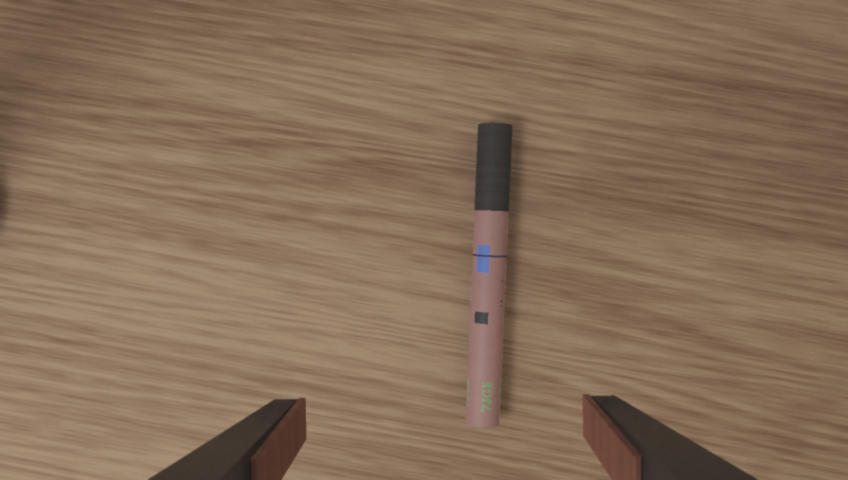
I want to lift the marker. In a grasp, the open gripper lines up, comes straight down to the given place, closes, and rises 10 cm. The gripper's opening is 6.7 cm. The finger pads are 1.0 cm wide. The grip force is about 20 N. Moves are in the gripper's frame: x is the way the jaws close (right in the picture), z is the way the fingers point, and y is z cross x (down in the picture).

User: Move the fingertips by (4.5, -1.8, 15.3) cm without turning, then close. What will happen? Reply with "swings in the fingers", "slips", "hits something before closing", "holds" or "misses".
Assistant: holds
